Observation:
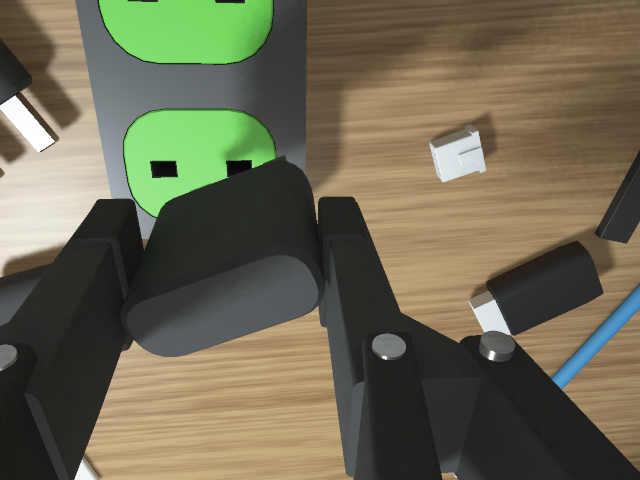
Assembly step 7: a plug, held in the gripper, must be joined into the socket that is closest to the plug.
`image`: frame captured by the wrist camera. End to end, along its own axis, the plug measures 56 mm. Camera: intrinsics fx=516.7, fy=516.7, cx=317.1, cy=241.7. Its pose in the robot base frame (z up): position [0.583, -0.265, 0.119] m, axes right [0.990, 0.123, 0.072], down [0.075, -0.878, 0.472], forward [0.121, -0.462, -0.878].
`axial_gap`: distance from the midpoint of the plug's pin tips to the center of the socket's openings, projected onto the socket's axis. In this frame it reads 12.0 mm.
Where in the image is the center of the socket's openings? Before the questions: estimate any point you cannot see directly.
(201, 169)
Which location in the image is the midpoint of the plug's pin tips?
(239, 178)
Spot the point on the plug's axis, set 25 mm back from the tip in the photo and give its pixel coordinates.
(233, 224)
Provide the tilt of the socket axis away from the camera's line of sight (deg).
22
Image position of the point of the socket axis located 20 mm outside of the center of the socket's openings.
(192, 195)
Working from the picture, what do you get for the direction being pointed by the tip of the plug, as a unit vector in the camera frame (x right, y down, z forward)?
[-0.07, -0.54, 0.84]
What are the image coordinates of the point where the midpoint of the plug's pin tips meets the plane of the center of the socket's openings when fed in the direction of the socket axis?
(242, 163)
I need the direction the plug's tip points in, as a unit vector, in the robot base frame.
[-0.01, 0.07, -1.00]
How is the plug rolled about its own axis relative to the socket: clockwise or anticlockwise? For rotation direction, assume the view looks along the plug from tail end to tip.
Anticlockwise
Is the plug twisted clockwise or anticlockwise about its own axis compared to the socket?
Anticlockwise
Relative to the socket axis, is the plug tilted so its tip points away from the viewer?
No
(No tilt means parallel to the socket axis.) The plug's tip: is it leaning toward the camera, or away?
toward
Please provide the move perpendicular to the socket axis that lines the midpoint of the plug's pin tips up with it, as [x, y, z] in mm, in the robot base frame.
[-11.7, -2.8, 0.0]
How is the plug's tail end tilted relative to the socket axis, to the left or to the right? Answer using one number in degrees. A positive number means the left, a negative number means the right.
-1
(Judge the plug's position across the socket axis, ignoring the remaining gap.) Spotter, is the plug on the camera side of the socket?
Yes
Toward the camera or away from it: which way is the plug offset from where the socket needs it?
Toward
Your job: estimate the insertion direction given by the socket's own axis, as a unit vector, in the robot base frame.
[0.00, 0.00, -1.00]
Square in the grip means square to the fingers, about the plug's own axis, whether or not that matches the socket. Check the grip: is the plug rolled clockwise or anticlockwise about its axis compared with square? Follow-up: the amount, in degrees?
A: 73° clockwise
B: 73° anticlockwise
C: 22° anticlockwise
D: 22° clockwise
C
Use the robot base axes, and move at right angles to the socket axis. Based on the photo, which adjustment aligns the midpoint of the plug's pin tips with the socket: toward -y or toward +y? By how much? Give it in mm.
2.8 mm -y
